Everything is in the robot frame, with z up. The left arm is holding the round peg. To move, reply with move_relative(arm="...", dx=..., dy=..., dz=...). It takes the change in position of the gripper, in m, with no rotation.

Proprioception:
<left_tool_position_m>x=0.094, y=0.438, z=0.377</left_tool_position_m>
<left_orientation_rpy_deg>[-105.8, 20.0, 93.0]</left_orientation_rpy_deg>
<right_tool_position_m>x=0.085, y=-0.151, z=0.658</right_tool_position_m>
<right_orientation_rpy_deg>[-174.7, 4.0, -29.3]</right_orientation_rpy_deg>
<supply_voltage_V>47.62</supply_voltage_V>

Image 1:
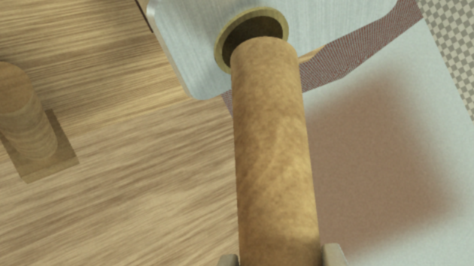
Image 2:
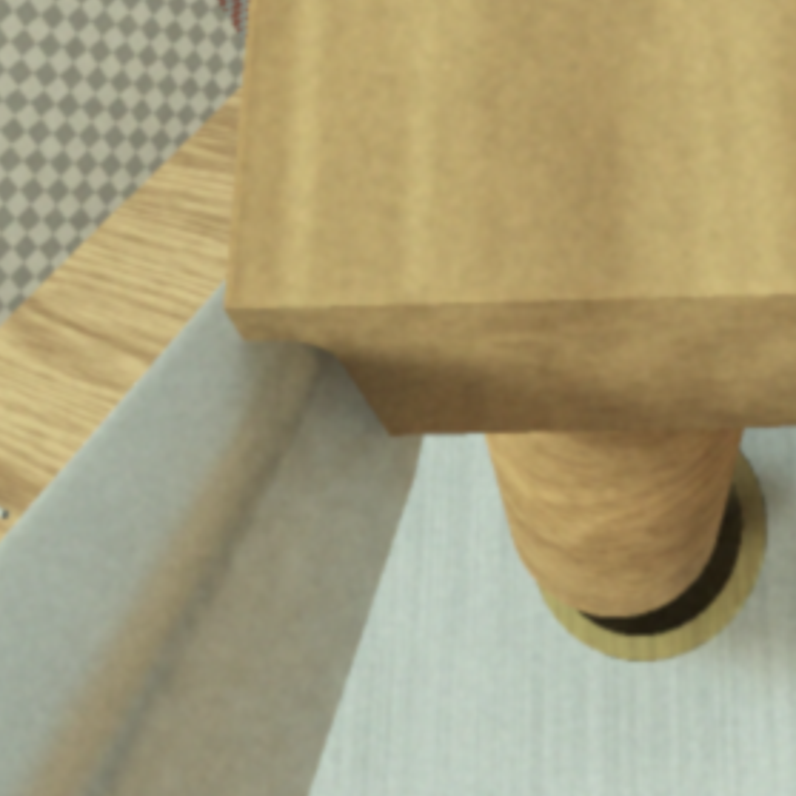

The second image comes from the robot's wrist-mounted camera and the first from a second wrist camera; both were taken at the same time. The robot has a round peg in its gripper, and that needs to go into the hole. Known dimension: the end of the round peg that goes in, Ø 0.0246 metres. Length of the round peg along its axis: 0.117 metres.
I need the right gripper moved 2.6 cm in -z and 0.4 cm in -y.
move_relative(arm="right", dx=0.000, dy=-0.004, dz=-0.026)
